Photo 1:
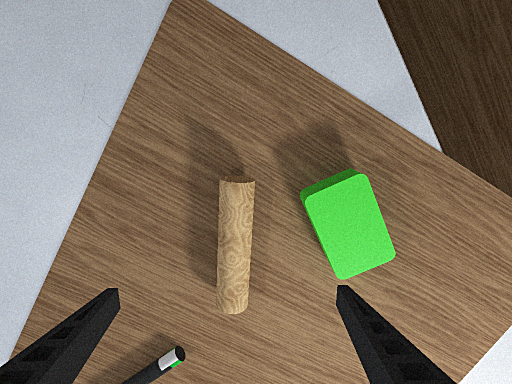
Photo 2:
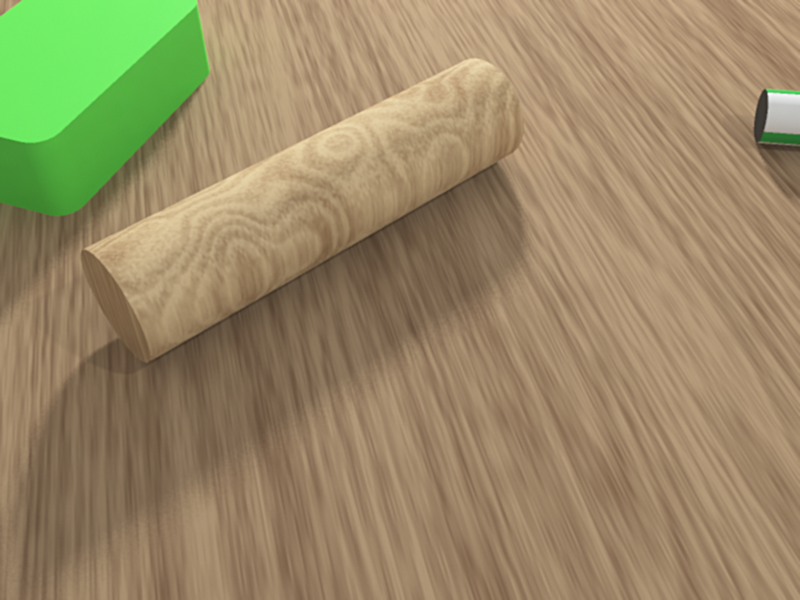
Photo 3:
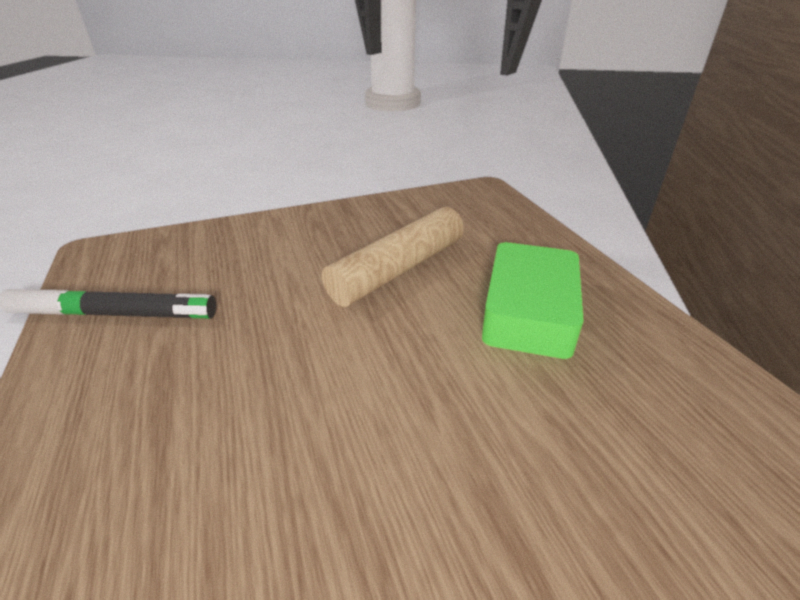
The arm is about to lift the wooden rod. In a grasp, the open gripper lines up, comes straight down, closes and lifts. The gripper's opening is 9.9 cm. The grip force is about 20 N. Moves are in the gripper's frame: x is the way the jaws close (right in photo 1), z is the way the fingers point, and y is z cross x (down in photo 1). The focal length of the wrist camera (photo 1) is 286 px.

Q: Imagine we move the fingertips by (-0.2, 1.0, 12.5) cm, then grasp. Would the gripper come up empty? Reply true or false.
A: false

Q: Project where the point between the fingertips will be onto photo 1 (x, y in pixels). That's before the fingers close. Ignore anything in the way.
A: (236, 222)

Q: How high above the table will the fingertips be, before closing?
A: 1.6 cm

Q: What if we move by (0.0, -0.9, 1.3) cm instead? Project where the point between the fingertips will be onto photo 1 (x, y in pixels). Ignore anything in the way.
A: (230, 264)

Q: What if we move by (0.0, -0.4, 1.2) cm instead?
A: (230, 274)

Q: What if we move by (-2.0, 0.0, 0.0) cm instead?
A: (184, 297)

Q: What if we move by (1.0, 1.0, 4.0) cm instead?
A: (250, 271)

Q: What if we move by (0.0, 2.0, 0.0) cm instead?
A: (229, 334)

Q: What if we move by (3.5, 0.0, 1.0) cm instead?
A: (301, 283)

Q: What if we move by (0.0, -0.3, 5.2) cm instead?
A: (234, 243)

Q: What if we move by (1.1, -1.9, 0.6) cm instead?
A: (253, 251)
